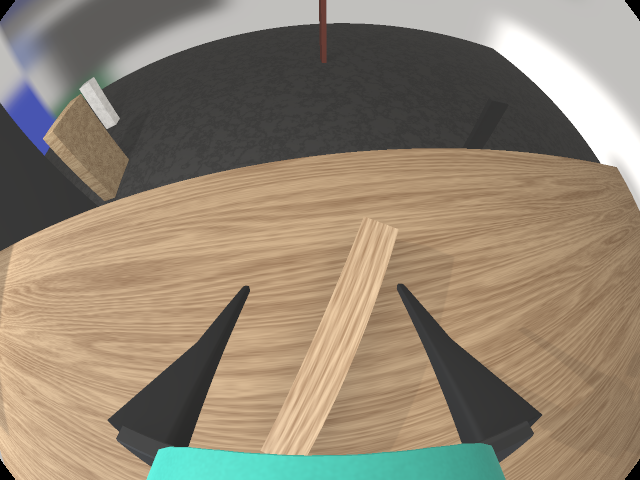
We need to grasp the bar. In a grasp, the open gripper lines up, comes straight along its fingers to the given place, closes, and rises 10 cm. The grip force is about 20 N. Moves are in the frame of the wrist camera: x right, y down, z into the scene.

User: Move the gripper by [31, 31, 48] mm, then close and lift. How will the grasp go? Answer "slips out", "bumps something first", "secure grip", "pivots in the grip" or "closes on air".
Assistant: secure grip

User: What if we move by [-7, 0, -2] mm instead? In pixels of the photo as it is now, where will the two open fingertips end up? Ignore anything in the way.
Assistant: [236, 288] and [385, 287]

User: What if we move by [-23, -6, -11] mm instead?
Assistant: [205, 280] and [361, 281]

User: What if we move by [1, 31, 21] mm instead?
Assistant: [262, 326] and [386, 325]

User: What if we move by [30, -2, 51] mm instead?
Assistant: [307, 273] and [412, 270]

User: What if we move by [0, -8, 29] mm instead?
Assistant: [261, 269] and [384, 267]

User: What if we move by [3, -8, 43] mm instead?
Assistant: [269, 266] and [382, 265]

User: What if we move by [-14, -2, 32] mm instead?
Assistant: [243, 276] and [363, 275]
